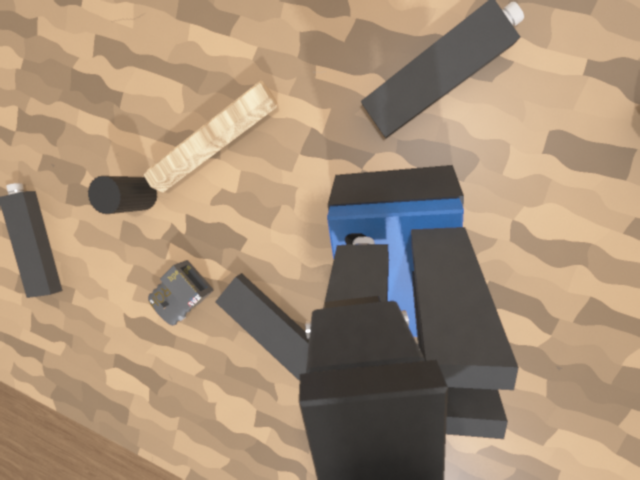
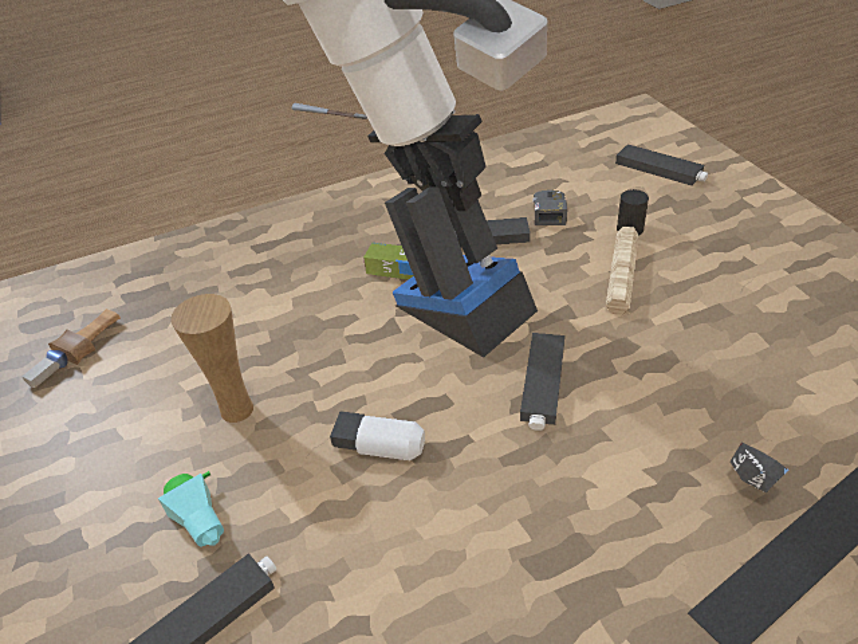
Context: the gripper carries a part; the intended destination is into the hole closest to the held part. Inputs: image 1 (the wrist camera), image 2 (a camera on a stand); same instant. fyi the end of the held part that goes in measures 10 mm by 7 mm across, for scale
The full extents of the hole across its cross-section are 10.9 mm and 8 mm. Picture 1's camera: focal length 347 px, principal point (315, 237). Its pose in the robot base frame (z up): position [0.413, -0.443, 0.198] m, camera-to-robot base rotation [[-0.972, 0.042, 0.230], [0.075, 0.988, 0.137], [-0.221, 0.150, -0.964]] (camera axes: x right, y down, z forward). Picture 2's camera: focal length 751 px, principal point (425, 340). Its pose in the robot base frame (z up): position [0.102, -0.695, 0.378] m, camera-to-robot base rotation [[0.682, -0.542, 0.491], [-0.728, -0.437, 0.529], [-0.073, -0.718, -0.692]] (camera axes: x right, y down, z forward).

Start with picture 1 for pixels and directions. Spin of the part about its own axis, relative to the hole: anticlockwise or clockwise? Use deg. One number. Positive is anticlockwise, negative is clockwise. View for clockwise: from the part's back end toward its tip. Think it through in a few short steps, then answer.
Across its tip, its midline runs from (354, 243) to (374, 242)
Matched to the hole, that would run from (354, 243) to (374, 242)
So it's rolled about 0°
Final answer: 0
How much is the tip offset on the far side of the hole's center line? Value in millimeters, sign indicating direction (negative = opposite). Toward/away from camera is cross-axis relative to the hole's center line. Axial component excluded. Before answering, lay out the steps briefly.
Picture 1: tip at (364, 242), hole at (355, 240)
Picture 2: tip at (487, 264), hole at (491, 265)
Let g be the gap along the axis, d the offset away from picture 1's camera, and s the offset to the right in picture 1
s ≈ 3.9 mm
In picture 1 it looks 0.7 mm out along the axis: 0.53 g + 0.85 d - 0.02 s = 0.7
In picture 2 it looks 1.6 mm out along the axis: 0.92 g + 0.34 d - 0.19 s = 1.6
Solving: g = 2.9 mm, d = -0.9 mm
Final answer: -0.9
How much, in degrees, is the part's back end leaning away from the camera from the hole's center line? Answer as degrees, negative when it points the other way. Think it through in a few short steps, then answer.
If it were straight, the part would be seen about 32° from end-on
It's seen about 39° from end-on
Its back end leans 39 - 32 = 7° further from the camera, so its tip points nearer to the camera
Final answer: 7
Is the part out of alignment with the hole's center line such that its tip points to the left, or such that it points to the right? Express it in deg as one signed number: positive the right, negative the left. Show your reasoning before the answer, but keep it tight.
Tip at (364, 242)
30 mm back along its center line: (358, 290)
If it were straight, that would be at (359, 283)
The difference has a component of 0.4 px to the left
At about 2.56 px/mm, that's 0.4 / 2.56 = 0.2 mm
Its back end leans asin(0.2 / 30) = 0° that way
Final answer: 0
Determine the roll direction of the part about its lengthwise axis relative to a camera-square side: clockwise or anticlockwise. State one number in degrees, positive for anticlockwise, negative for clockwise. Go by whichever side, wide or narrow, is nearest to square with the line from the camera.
11
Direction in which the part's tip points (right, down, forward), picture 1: [0.19, -0.62, 0.77]
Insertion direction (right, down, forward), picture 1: [0.18, -0.51, 0.84]
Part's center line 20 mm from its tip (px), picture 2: (476, 239)
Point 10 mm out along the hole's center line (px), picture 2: (487, 253)
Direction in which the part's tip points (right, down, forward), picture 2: [0.40, 0.86, 0.33]
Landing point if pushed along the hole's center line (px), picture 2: (488, 268)
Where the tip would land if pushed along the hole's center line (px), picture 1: (364, 239)
